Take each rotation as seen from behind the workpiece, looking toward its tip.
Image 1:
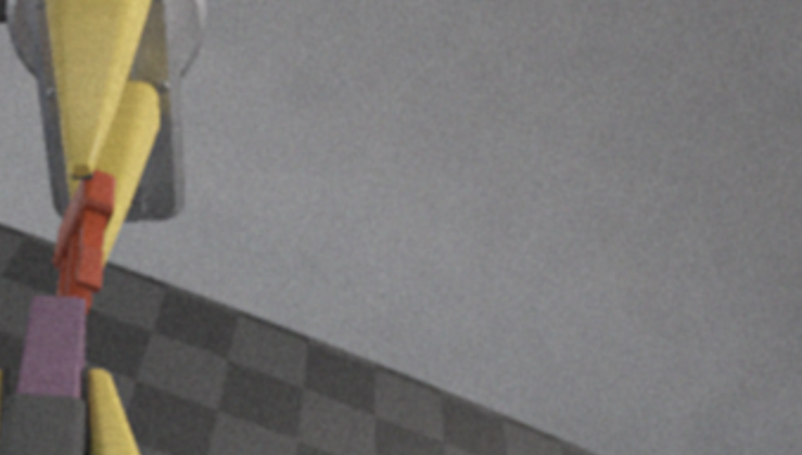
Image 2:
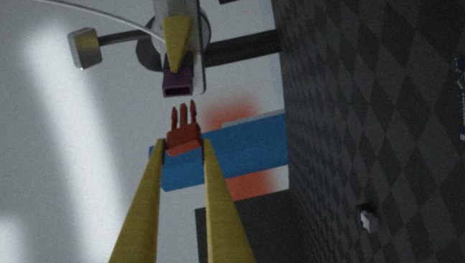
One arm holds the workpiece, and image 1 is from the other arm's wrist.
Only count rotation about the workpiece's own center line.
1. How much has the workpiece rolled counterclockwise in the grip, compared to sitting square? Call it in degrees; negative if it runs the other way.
26.6

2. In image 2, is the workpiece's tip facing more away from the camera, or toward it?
away

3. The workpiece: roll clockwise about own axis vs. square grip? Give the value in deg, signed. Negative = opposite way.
-26.6
